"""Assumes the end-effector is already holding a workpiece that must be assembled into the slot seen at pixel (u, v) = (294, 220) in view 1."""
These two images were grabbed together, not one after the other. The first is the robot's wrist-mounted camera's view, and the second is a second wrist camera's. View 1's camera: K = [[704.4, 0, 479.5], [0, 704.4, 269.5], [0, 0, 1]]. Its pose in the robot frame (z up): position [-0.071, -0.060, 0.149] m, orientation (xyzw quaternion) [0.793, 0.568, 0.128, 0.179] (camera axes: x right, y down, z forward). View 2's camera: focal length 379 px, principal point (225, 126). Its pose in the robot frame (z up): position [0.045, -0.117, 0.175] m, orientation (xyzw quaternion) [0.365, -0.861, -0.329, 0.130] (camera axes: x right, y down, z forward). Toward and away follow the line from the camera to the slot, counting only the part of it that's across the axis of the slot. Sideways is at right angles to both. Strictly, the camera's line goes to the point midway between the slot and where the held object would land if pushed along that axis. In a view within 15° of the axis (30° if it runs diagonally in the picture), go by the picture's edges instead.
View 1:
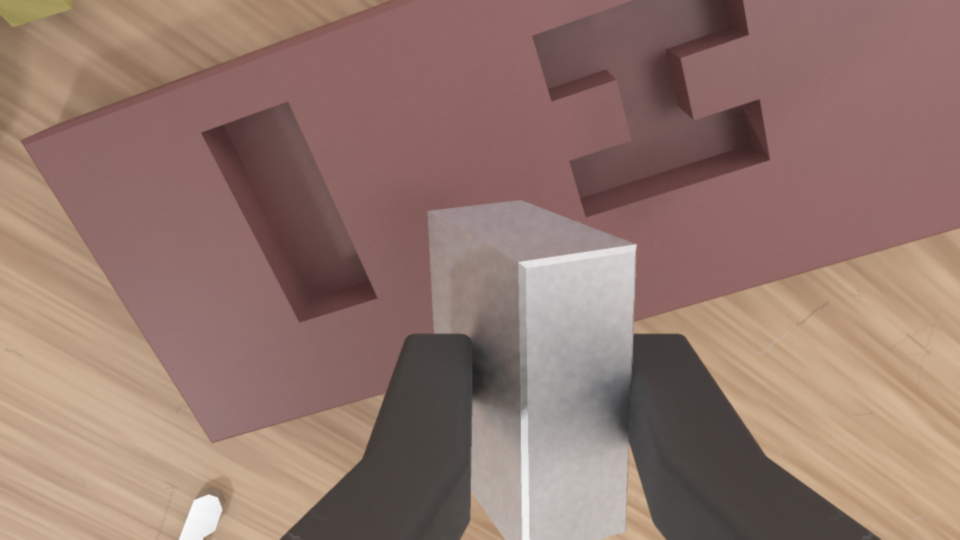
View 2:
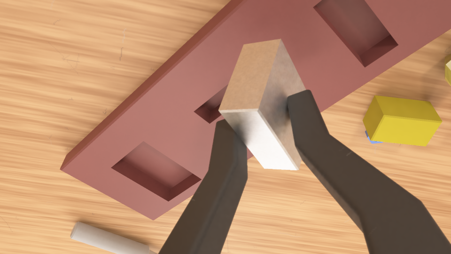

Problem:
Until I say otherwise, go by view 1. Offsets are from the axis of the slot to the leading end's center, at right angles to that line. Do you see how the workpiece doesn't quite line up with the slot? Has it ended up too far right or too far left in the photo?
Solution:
It's ended up too far right.
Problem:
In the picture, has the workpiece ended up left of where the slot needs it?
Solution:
No
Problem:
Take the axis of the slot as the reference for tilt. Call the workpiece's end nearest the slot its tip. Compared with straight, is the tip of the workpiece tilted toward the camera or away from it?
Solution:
The tip is tilted 16° away from the camera.
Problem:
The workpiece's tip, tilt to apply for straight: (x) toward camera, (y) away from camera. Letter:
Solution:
x
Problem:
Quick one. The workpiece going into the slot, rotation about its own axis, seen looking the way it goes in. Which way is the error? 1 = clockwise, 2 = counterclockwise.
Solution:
1
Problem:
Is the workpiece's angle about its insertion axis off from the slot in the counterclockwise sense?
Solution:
No.
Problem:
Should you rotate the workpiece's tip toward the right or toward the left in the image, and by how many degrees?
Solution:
Toward the right, 19°
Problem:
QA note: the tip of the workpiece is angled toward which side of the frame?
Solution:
Left
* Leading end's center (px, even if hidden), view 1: (477, 325)
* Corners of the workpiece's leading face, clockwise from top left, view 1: (430, 213), (515, 203), (519, 422), (442, 441)
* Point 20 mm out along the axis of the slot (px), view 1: (261, 270)
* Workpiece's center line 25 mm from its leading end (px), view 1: (563, 397)
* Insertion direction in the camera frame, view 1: [0.00, -0.43, 0.90]
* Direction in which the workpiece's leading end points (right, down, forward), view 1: [-0.39, -0.26, 0.89]
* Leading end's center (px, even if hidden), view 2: (281, 76)
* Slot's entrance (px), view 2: (357, 26)
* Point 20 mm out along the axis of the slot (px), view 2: (370, 52)
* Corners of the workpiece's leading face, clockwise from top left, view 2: (246, 44), (280, 39), (312, 104), (282, 105)
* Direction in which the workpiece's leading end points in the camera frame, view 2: [0.30, -0.83, 0.48]
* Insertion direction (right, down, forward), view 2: [0.02, -0.66, 0.75]
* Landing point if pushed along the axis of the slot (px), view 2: (275, 42)
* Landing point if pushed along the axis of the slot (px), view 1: (478, 256)
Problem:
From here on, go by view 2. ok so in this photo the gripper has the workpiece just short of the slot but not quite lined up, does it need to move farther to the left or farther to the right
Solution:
farther to the right
